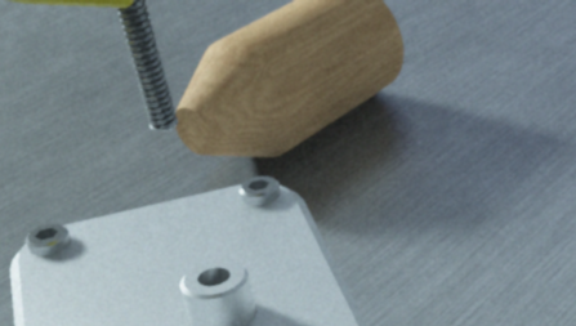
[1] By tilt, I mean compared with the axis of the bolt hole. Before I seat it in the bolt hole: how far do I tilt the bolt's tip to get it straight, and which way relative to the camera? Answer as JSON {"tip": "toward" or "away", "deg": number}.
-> {"tip": "toward", "deg": 3.7}
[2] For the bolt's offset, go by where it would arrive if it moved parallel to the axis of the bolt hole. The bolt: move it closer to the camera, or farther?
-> Farther
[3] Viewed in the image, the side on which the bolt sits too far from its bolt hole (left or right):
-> Left
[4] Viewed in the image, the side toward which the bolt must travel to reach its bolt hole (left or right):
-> Right
